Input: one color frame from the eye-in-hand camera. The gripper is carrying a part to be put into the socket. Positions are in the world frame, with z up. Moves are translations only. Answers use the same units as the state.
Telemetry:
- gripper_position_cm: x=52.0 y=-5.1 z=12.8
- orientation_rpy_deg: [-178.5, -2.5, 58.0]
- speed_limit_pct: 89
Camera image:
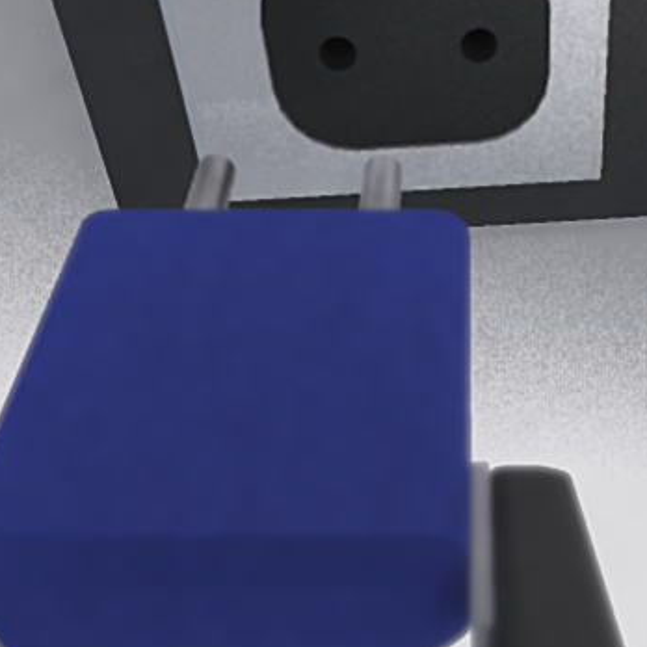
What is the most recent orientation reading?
[-178.5, -2.5, 58.0]
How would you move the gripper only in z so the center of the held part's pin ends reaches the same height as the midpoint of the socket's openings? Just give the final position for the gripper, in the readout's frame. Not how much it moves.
x=52.0 y=-5.1 z=10.0
